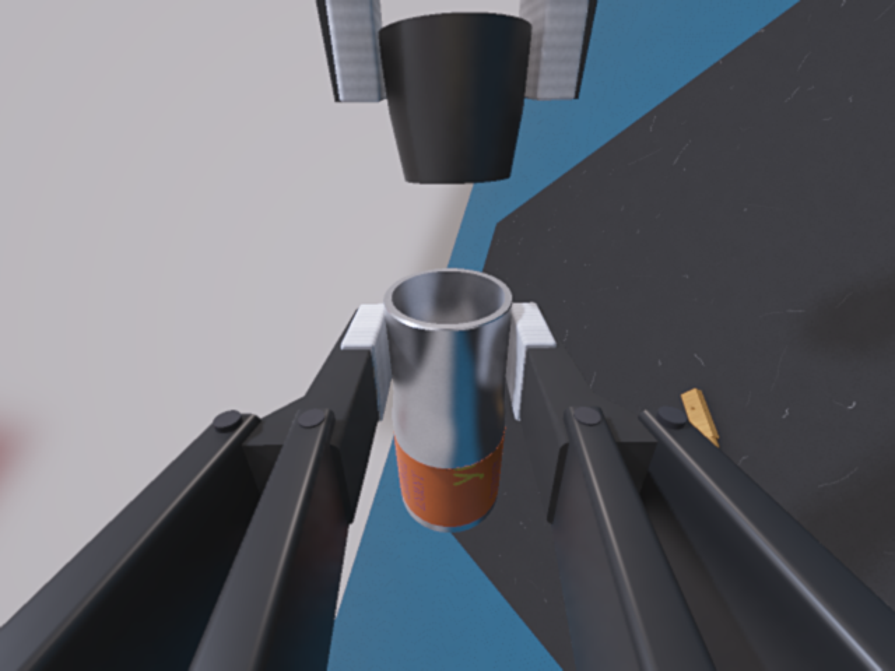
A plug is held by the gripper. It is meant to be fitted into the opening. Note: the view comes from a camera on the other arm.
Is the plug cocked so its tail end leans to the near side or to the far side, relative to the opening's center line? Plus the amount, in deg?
far side, 5.8°

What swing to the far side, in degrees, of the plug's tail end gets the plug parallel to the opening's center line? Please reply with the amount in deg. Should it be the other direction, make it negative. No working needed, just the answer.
-5.8

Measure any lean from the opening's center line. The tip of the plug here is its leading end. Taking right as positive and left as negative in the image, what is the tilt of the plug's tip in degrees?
1.6°

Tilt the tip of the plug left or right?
Left

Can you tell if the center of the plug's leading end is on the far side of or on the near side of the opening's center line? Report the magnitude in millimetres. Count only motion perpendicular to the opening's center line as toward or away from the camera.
far side, 6 mm

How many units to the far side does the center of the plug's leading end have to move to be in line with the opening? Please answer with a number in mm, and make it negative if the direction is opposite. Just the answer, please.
-6
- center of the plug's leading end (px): (457, 178)
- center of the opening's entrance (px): (448, 294)
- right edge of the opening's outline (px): (504, 294)
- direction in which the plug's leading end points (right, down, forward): [0.04, 0.88, 0.47]
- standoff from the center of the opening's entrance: 30 mm
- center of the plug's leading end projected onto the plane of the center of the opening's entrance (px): (456, 284)
